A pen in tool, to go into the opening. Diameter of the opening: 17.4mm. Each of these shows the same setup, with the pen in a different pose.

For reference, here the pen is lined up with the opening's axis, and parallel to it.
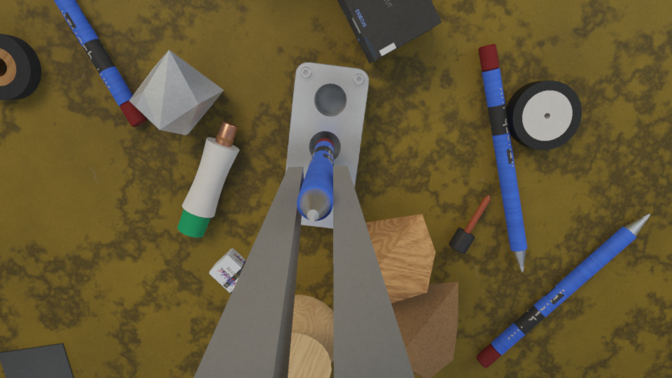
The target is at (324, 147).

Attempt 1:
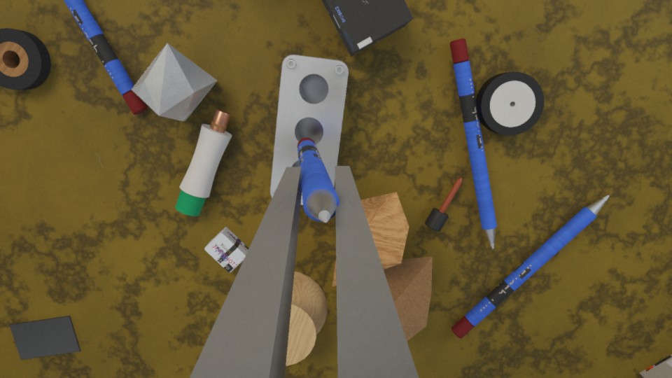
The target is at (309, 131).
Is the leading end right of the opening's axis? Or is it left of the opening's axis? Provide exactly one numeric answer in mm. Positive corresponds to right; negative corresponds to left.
0

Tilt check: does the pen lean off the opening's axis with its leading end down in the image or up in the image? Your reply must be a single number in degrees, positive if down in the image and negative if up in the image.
0

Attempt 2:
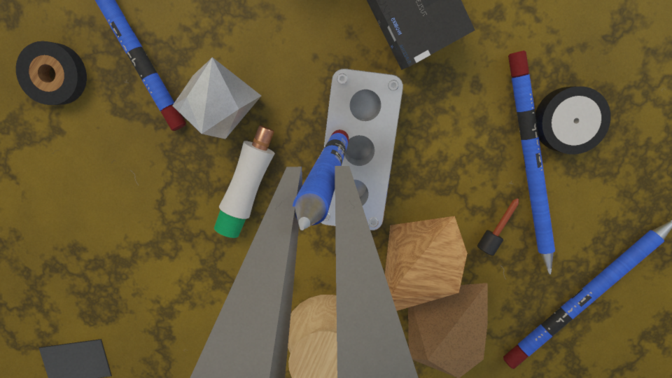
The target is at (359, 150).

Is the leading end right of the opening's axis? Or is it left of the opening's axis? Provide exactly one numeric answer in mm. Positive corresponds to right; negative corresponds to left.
-11

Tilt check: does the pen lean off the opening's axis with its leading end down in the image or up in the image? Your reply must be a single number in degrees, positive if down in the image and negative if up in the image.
-3

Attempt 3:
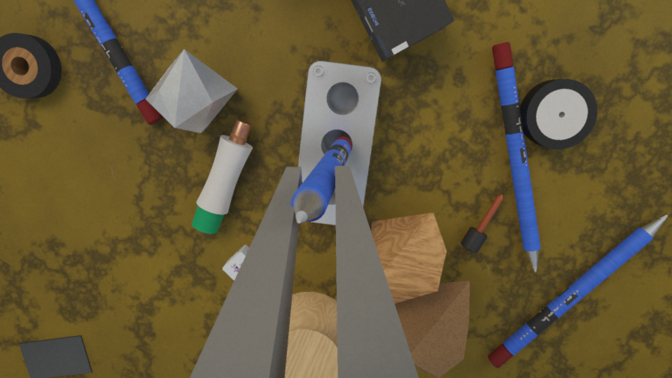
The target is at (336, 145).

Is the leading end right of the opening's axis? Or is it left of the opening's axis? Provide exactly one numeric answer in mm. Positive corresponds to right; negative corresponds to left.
4

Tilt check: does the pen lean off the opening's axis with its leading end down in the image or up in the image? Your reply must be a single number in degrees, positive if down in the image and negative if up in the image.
0

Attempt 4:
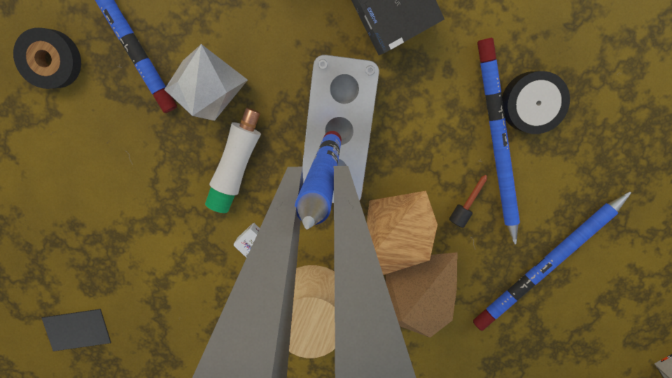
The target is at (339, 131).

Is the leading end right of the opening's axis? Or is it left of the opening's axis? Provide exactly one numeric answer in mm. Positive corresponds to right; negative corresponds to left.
-4

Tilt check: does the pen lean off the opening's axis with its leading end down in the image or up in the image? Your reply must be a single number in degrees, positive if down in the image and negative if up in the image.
-1

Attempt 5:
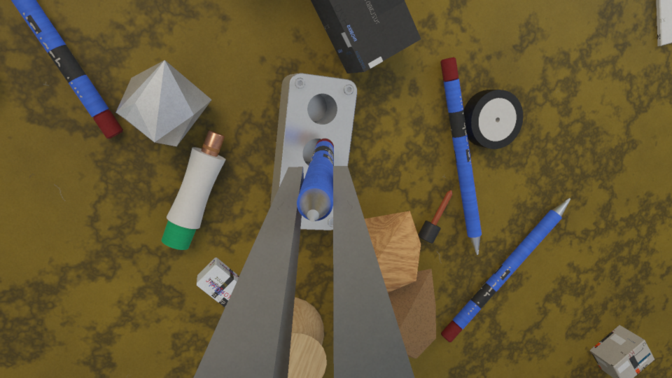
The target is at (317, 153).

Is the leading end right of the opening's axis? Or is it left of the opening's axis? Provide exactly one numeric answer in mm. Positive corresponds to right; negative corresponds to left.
1
